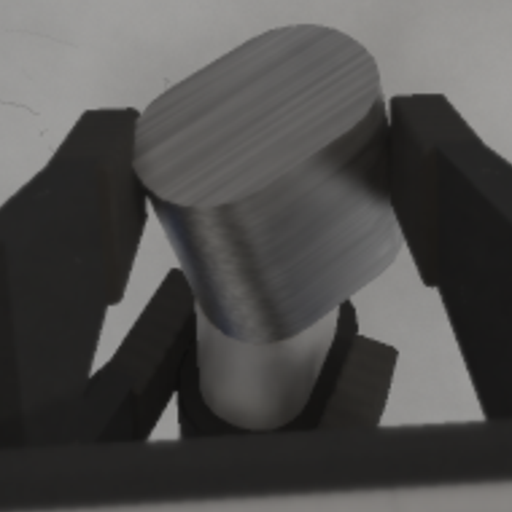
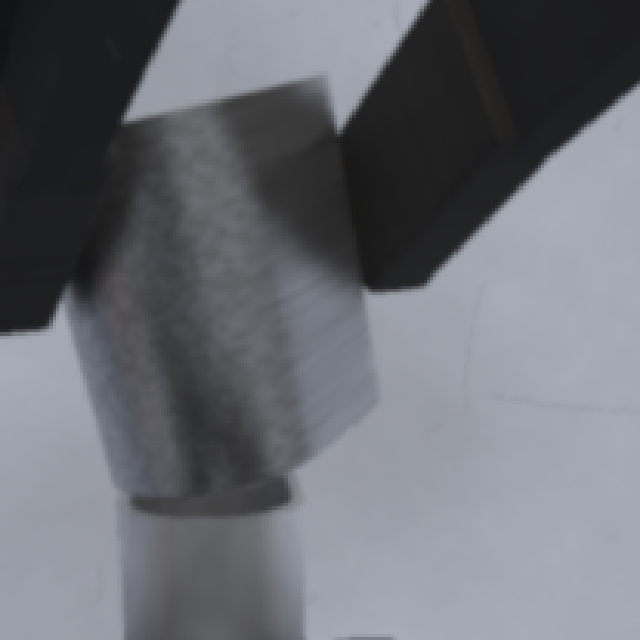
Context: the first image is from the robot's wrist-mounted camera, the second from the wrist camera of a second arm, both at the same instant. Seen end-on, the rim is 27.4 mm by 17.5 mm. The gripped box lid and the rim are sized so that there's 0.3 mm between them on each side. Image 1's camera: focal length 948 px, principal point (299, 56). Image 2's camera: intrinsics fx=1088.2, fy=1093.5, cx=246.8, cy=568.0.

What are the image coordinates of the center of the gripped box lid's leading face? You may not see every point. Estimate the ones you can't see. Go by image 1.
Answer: (300, 251)

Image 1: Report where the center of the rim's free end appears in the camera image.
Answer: (273, 259)

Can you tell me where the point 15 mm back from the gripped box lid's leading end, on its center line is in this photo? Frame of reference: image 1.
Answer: (278, 185)

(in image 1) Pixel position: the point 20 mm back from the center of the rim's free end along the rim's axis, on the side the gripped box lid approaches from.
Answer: (278, 167)

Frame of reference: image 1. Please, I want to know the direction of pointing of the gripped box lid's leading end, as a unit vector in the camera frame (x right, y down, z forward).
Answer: [0.18, 0.71, 0.69]

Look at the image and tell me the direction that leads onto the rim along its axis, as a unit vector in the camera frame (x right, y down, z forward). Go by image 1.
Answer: [-0.05, 0.74, 0.67]

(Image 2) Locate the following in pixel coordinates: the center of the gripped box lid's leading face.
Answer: (251, 436)

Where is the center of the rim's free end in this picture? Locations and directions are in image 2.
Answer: (210, 486)

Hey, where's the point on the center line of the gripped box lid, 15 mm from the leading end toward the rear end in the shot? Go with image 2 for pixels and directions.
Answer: (217, 279)

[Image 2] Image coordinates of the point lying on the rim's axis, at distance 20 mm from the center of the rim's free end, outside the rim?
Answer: (204, 274)

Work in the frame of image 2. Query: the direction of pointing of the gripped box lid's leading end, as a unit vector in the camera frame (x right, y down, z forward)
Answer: [0.21, 0.89, 0.40]

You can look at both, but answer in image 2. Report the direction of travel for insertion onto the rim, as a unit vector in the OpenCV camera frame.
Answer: [0.02, 0.96, 0.29]

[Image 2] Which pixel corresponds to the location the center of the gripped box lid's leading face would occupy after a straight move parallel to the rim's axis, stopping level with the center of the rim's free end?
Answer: (252, 487)

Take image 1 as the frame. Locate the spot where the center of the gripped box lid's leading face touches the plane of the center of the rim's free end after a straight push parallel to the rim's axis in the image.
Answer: (298, 273)

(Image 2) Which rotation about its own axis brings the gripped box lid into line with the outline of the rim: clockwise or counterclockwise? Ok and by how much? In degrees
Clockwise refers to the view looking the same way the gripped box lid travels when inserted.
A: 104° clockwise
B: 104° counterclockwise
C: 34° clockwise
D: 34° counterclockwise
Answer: D

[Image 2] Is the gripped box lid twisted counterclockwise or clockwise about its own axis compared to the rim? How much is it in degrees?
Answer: 34° clockwise

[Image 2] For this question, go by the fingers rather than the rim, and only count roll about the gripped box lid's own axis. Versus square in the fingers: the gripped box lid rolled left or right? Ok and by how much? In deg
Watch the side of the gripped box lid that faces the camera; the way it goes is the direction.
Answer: 32° right

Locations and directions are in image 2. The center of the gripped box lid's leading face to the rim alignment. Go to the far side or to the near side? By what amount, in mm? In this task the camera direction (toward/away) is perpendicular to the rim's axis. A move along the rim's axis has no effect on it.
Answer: 0.7 mm to the far side

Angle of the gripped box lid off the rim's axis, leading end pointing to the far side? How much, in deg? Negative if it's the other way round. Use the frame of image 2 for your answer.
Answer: 7

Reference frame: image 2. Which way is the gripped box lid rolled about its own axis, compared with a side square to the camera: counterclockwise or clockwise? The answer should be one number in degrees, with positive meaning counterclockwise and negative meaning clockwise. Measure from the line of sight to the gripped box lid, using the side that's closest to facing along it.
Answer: -34

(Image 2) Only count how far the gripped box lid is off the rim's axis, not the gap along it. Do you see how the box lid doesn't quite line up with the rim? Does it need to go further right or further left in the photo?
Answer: It needs to go further left.

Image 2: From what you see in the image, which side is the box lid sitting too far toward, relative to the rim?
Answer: The right

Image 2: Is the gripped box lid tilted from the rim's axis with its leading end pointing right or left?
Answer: right

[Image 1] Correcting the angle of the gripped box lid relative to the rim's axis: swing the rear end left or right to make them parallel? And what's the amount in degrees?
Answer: 13° right
